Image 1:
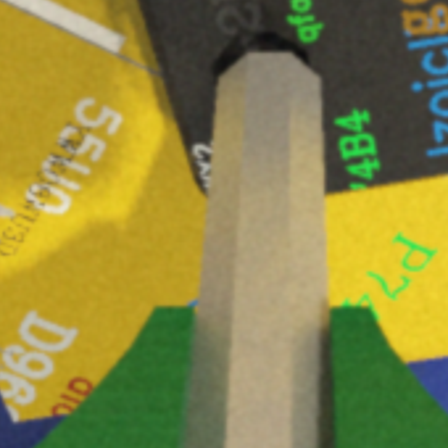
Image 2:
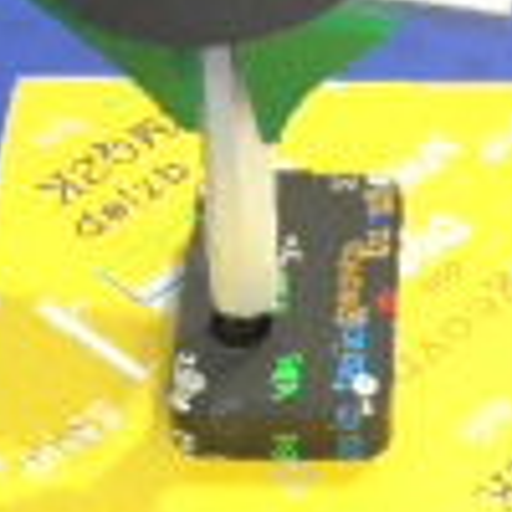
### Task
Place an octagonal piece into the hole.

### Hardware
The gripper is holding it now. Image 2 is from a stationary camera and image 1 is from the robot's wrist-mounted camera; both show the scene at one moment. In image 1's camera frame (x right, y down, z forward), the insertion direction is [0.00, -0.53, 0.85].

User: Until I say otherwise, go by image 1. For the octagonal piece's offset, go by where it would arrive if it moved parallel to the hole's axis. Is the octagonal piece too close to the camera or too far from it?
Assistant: Too close
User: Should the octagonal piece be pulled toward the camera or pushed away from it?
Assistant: pushed
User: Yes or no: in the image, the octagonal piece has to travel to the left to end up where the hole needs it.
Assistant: Yes
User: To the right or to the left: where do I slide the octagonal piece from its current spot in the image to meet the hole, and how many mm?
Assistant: To the left, 1 mm
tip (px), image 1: [269, 96]
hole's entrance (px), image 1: [262, 76]
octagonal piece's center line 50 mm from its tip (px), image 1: [261, 393]
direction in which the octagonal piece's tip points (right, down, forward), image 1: [0.00, -0.53, 0.85]
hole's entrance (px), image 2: [240, 325]
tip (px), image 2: [246, 293]
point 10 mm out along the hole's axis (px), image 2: [237, 289]
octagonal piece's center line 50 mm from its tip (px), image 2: [231, 100]
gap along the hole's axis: 8 mm
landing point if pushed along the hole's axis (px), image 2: [248, 320]
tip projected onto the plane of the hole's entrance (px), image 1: [270, 64]
